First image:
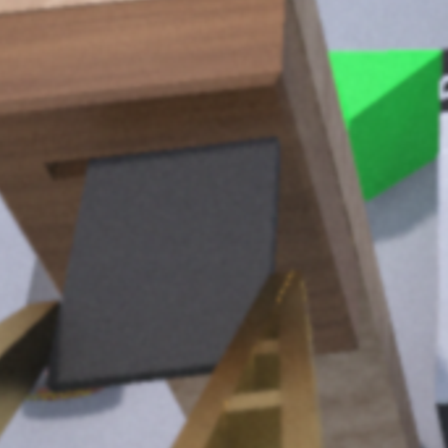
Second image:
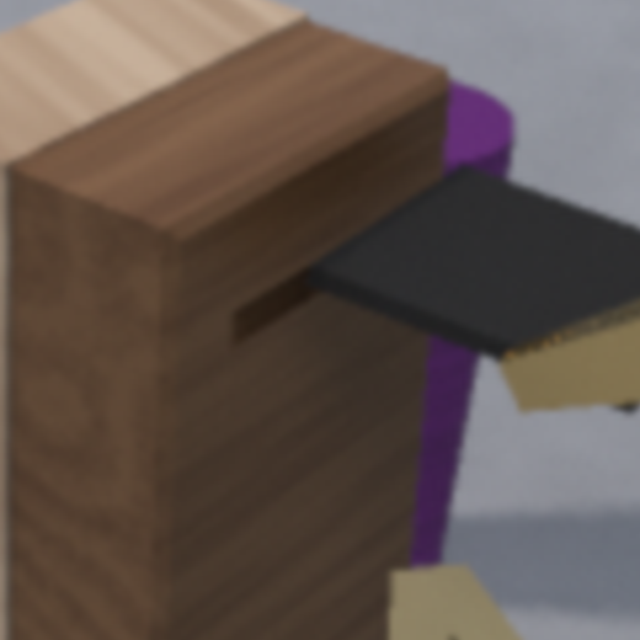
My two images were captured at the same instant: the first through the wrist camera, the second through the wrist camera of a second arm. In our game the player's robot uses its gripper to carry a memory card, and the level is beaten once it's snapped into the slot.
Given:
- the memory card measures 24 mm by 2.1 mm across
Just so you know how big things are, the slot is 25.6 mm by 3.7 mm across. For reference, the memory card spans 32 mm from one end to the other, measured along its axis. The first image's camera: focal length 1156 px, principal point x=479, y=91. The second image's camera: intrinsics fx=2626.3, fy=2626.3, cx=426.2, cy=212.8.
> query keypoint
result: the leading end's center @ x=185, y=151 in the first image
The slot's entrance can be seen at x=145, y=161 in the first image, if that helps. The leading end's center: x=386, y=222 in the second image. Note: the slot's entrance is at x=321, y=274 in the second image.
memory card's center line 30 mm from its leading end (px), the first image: x=159, y=360
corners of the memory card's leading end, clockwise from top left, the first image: x=89, y=158, x=277, y=134, x=281, y=145, x=94, y=168
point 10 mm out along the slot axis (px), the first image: x=136, y=222
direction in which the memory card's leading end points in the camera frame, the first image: [-0.08, -0.72, 0.69]
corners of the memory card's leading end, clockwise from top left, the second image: x=307, y=264, x=461, y=163, x=460, y=183, x=306, y=285
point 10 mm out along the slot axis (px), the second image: x=415, y=312
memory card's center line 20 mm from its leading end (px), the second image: x=580, y=295
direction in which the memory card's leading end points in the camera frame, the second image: [-0.83, -0.31, 0.46]
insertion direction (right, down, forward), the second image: [-0.83, -0.31, 0.46]
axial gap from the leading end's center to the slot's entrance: 2 mm
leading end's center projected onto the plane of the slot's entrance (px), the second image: x=365, y=214
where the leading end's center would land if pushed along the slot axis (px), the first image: x=187, y=138
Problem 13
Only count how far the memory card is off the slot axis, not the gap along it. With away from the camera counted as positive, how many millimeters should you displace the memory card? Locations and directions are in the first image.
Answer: 5 mm
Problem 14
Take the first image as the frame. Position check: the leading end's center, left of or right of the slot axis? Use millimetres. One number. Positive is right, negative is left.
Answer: 5
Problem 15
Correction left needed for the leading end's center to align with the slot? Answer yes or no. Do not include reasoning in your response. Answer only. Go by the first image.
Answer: yes
